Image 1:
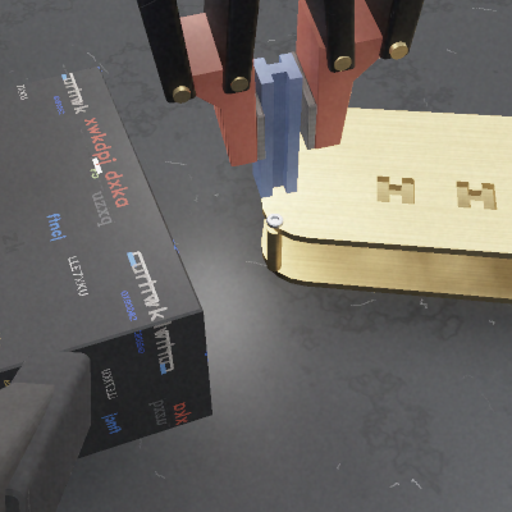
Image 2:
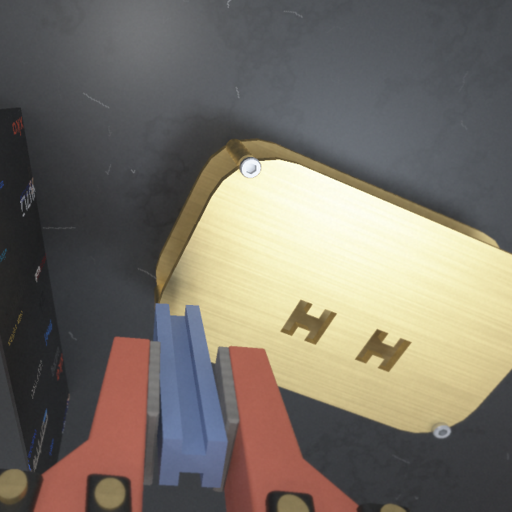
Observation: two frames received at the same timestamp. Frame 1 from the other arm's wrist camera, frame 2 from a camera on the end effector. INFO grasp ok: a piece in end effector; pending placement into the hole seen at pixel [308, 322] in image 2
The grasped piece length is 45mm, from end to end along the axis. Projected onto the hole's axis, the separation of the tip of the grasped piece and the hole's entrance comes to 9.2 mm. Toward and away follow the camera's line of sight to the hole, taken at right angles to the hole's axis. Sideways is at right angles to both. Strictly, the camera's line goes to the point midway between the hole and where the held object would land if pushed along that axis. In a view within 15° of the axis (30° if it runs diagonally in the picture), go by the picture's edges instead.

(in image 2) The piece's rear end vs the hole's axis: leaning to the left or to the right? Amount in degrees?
0 deg
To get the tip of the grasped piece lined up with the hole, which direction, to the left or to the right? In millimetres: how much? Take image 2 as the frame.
right, 35 mm
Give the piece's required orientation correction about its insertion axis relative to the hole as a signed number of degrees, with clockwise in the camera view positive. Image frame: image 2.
20°
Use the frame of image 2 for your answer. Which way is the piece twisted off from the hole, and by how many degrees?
Counterclockwise, 20°
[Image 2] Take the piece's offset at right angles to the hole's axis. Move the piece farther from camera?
Yes
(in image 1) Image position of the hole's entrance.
[395, 189]
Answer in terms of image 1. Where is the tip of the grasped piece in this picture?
[274, 182]
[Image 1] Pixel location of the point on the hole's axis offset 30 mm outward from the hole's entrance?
[408, 119]
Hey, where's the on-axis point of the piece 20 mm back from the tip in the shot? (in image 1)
[275, 135]
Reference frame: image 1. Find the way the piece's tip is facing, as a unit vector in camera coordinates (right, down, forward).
[0.06, 0.66, 0.75]
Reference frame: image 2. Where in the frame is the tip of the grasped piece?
[175, 322]
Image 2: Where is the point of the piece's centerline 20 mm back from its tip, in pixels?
[181, 372]
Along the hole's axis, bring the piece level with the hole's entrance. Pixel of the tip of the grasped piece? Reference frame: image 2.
[173, 304]
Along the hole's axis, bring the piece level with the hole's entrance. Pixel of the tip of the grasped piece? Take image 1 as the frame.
[274, 202]
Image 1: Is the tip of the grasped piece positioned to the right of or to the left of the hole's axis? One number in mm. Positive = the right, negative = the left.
-39
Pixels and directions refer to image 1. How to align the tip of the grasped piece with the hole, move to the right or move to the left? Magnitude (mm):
right, 39 mm
